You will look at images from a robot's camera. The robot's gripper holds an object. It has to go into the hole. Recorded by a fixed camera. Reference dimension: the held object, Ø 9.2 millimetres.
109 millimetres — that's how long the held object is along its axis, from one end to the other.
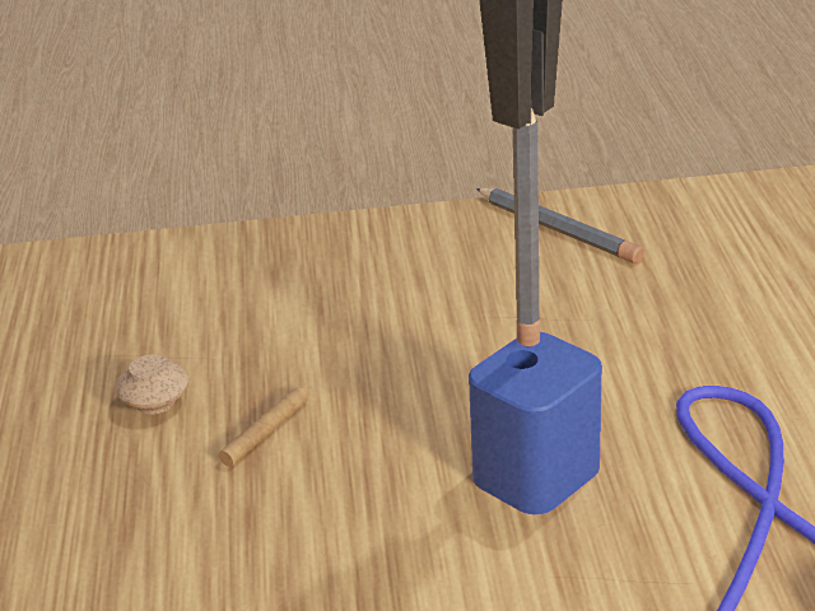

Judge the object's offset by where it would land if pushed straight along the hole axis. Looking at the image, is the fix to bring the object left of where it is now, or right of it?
The fix is to bring it left.
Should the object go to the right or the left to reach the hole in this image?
The left
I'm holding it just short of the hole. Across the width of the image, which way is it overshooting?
To the right.
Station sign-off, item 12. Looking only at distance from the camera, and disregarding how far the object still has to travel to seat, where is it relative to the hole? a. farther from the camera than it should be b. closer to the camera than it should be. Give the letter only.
a
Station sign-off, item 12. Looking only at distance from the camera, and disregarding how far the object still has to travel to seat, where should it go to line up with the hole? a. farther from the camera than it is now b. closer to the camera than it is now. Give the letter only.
b
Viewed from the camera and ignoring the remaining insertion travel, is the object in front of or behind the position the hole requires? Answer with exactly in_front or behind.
behind
